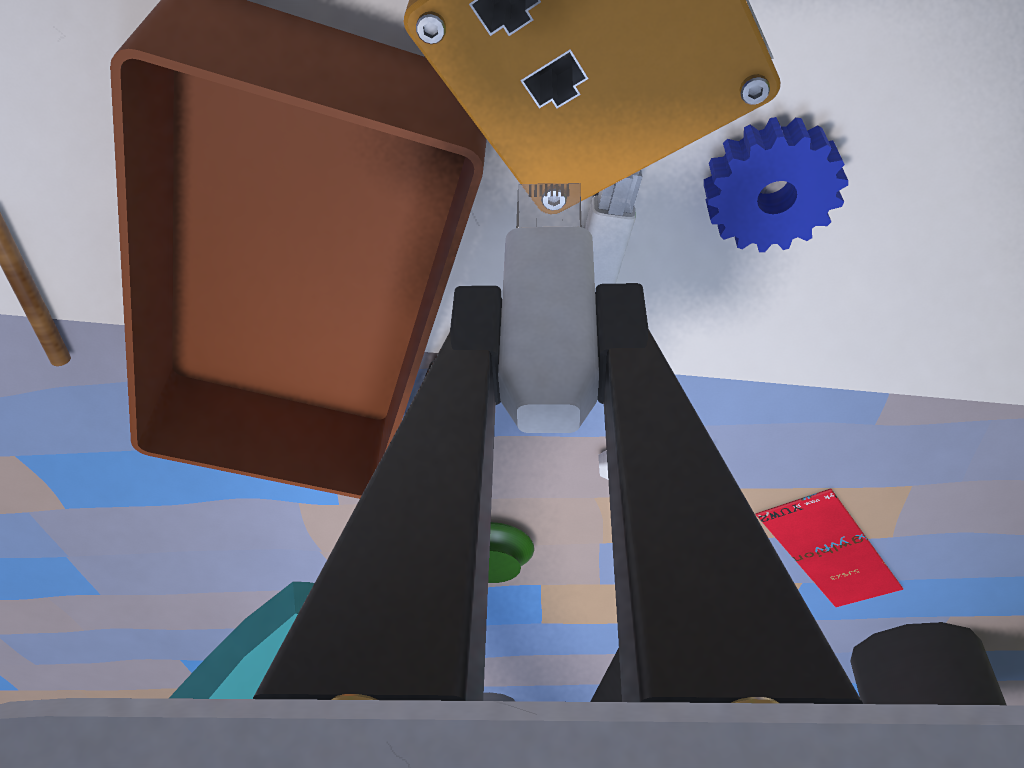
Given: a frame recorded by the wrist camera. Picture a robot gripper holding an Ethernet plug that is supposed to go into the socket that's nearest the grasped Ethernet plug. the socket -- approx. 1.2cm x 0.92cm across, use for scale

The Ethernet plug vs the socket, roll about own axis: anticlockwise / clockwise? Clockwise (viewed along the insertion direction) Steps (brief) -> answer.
Across its tip, its midline runs from (518, 197) to (579, 196)
Matched to the socket, that would run from (523, 209) to (575, 183)
So it's rolled about 31° clockwise
So: Clockwise
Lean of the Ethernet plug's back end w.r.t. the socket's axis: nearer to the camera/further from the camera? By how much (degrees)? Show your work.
Tip at (549, 196)
50 mm back along its center line: (548, 407)
If it were straight, that would be at (548, 388)
The difference has a component of 20.2 px further from the camera
At about 4.54 px/mm, that's 20.2 / 4.54 = 4.4 mm
Its back end leans asin(4.4 / 50) = 5° that way, so its tip points nearer to the camera
So: 5° further
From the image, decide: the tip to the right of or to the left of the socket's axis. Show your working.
Tip at (549, 196), socket at (554, 79)
Gap along the axis ≈ 39.9 mm
Pushed straight in, it lands at (549, 96)
Its miss has a component of 5.1 px to the left
Scale that way ≈ 4.5 px/mm
Offset = 5.1 / 4.5 = 1.1 mm
So: Left
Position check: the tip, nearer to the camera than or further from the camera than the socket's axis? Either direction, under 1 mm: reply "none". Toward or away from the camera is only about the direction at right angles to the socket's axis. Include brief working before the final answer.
Tip at (549, 196), socket at (554, 79)
Gap along the axis ≈ 39.9 mm
Pushed straight in, it lands at (549, 96)
Its miss has a component of 17.2 px further from the camera
Scale that way ≈ 4.3 px/mm
Offset = 17.2 / 4.3 = 4.0 mm
So: Further
